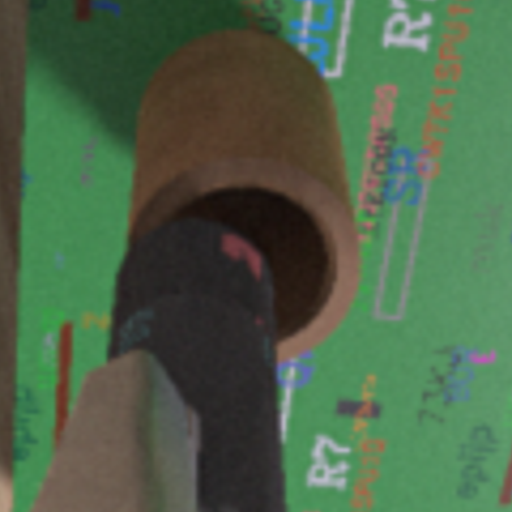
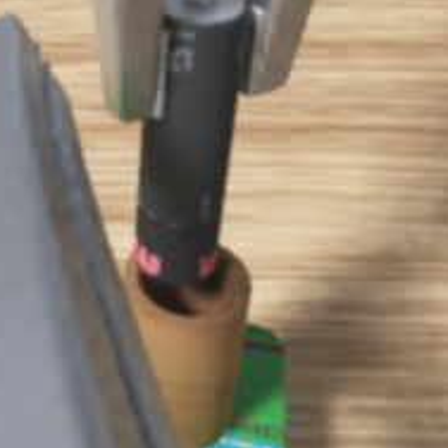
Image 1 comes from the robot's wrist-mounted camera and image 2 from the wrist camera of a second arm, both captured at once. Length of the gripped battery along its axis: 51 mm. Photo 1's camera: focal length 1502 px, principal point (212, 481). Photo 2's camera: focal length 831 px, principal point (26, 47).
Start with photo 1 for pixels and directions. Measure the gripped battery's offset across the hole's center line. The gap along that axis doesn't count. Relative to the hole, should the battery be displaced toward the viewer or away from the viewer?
Toward the viewer

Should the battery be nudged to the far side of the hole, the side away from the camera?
No

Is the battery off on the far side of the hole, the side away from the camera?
Yes

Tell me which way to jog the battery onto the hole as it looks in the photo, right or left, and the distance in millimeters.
Right, 4.5 millimeters
